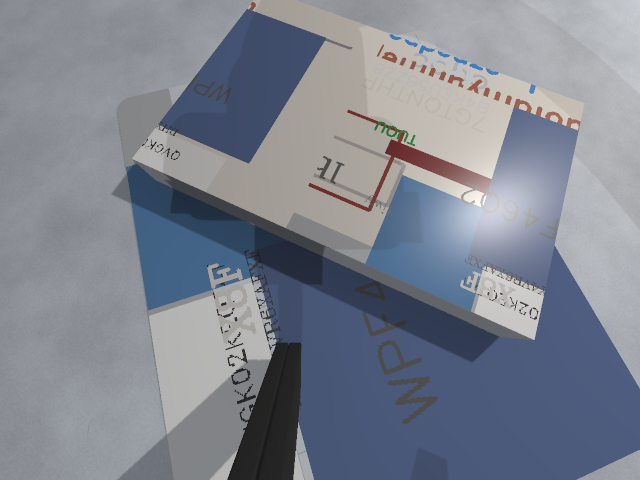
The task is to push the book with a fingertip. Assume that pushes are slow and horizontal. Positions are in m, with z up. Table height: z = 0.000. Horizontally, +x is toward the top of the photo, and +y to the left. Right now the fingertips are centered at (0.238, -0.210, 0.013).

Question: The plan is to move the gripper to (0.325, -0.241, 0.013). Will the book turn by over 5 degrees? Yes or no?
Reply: No

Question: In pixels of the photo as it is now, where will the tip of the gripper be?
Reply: (355, 183)

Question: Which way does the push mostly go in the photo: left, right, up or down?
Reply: up

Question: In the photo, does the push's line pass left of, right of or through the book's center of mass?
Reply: Through it

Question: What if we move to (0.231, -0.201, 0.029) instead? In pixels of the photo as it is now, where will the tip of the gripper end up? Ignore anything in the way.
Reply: (258, 398)

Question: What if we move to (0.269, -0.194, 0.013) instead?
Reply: (255, 295)

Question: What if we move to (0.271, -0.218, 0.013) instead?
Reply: (308, 290)
